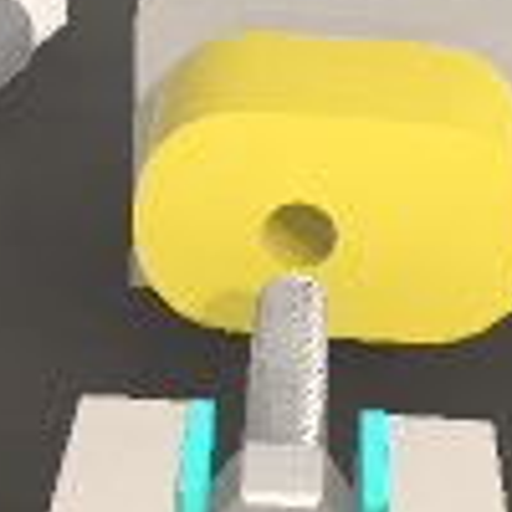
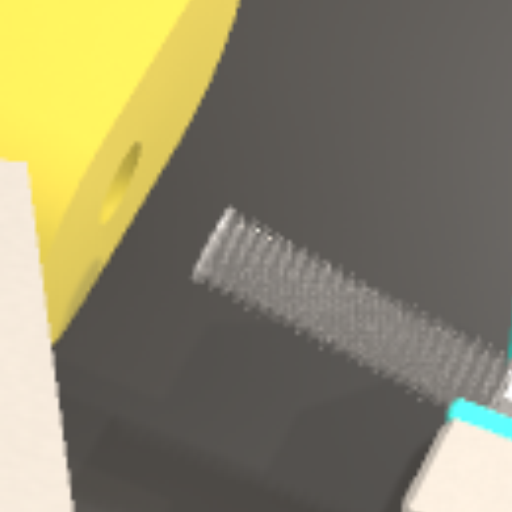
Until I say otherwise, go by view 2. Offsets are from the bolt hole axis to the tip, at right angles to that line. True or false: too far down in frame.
True
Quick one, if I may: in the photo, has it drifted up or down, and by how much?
Down, 2 mm
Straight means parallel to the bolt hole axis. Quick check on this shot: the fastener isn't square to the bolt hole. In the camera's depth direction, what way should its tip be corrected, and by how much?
Away from the camera, 5°
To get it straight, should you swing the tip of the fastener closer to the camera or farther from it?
farther
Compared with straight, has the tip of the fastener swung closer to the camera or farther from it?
closer
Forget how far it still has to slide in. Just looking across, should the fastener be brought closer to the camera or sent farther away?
closer
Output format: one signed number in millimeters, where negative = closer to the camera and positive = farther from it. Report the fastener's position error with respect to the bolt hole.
2
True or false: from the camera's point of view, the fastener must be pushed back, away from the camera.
False
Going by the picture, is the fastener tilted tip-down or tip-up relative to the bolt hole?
tip-up
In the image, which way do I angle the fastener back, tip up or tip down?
Tip down
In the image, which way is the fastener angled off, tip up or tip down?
Tip up
